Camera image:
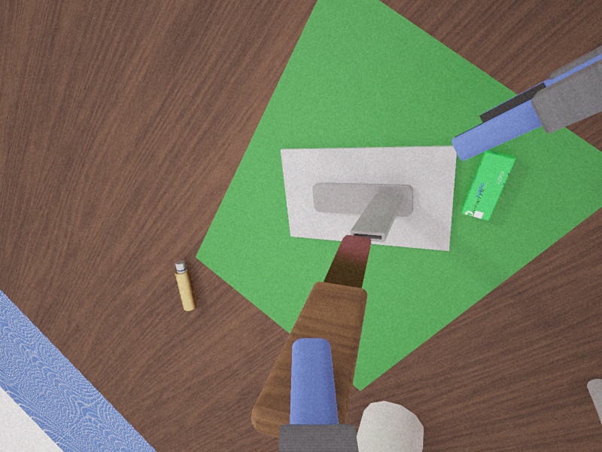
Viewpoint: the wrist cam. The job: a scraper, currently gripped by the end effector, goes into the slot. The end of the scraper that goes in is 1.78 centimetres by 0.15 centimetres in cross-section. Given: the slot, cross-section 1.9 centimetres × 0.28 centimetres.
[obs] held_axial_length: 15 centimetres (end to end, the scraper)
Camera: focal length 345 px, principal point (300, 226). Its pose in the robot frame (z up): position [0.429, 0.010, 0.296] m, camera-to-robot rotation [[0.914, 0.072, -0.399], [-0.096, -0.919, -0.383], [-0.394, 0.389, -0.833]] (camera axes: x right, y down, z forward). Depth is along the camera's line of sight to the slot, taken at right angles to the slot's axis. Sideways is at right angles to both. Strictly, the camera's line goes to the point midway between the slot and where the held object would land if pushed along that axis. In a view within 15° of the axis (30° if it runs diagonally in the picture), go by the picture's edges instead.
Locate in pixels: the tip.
(358, 236)
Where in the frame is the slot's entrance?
(367, 236)
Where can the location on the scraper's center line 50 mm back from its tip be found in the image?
(347, 268)
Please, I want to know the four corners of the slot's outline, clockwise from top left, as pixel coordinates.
(352, 233), (381, 235), (381, 239), (352, 237)
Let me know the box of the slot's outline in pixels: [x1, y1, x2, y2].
[352, 233, 381, 239]
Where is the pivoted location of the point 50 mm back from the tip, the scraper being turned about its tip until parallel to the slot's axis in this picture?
(333, 276)
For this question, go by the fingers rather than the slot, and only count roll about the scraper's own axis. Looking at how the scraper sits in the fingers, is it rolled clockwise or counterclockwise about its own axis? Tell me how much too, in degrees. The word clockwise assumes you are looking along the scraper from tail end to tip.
0°
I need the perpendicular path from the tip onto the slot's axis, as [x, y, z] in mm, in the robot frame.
[4.8, -1.1, 0.0]
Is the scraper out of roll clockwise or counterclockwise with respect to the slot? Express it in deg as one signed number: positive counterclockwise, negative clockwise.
-6
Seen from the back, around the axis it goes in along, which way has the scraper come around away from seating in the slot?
Clockwise
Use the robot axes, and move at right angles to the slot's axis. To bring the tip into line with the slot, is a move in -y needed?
yes
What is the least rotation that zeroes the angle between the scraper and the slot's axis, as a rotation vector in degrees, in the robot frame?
[6, -9, 0]
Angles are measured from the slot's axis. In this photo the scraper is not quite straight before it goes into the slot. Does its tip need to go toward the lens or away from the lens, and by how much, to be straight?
Toward the lens, 9°
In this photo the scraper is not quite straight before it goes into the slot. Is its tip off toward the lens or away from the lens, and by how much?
Away from the lens, 9°
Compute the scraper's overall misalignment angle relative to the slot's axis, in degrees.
11°
